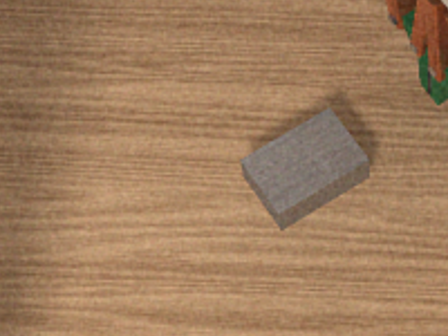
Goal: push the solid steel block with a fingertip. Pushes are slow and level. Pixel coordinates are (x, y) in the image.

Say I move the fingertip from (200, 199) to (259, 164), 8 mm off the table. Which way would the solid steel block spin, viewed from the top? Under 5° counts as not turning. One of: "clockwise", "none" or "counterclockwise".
clockwise
